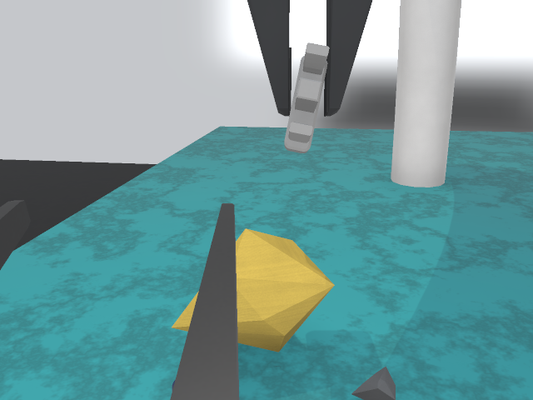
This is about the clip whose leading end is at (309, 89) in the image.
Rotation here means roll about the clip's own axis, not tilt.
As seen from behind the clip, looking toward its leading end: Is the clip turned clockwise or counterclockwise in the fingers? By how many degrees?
counterclockwise, 11 deg
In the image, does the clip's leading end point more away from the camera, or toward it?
toward
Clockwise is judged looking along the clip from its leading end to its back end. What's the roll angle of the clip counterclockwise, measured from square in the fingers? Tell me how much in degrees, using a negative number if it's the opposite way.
-11
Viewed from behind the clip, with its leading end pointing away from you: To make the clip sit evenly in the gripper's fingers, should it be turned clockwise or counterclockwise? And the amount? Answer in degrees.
clockwise, 11 deg
